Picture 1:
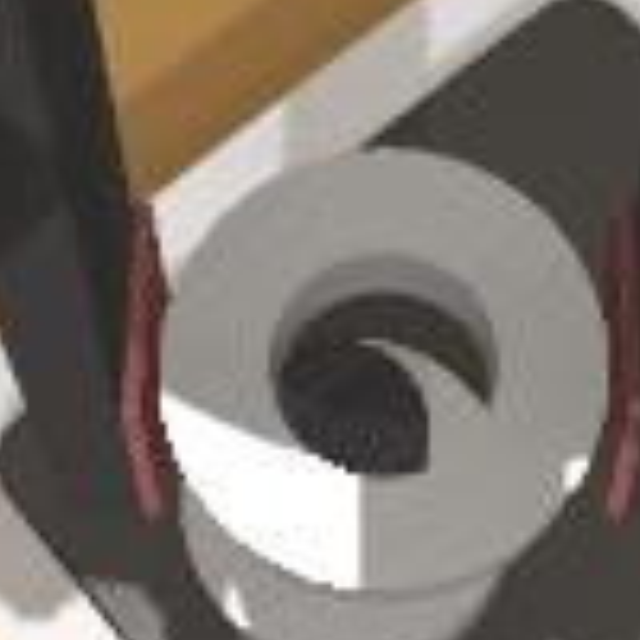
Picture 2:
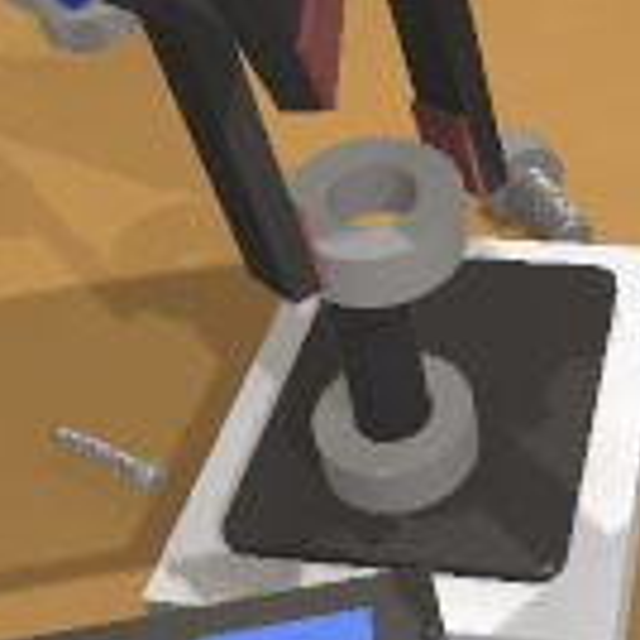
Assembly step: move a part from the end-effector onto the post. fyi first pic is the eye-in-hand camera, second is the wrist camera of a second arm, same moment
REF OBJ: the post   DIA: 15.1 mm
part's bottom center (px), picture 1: (384, 394)
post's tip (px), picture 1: (336, 427)
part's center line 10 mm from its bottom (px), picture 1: (384, 368)
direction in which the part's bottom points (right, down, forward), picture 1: [0.00, 0.10, 1.00]
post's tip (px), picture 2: (370, 307)
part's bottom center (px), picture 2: (379, 243)
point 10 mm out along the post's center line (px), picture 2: (360, 267)
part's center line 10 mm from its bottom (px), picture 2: (373, 201)
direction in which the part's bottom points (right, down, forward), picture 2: [-0.01, 0.77, 0.64]
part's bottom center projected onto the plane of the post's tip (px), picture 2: (390, 299)
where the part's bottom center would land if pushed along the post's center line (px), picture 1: (386, 437)
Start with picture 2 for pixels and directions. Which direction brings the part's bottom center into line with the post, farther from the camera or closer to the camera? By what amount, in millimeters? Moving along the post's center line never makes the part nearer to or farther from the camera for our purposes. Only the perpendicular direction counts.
1.0 mm closer
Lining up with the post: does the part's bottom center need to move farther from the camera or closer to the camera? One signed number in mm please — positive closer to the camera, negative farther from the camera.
+1.0
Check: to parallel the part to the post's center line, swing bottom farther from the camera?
no
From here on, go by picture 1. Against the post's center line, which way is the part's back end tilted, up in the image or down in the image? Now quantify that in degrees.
4 deg down
